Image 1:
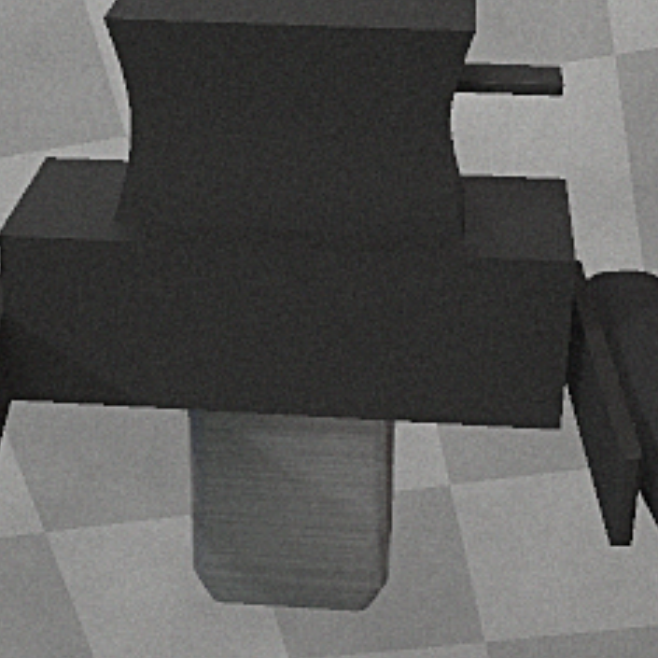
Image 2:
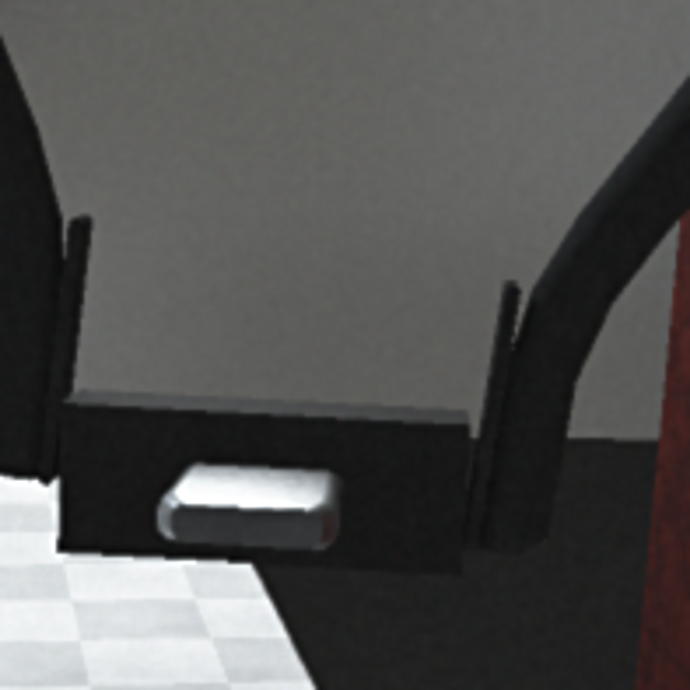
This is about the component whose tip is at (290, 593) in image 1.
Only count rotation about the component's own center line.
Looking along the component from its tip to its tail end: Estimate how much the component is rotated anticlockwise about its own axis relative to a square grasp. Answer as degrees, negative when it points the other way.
+6
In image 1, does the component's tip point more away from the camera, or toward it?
away
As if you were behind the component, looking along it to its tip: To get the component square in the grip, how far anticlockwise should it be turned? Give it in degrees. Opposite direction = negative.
+6
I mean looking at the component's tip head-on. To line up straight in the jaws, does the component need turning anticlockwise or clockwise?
clockwise
